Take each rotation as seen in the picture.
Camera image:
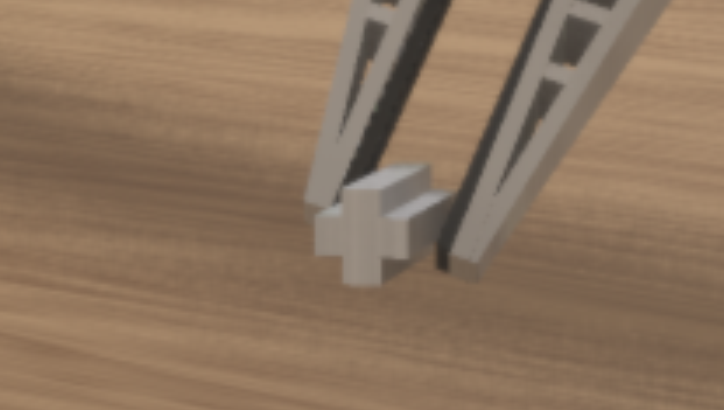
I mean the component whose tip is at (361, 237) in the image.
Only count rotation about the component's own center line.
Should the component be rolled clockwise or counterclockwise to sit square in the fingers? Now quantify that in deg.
17° clockwise
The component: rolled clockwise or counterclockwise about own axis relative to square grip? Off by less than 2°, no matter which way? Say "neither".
Counterclockwise
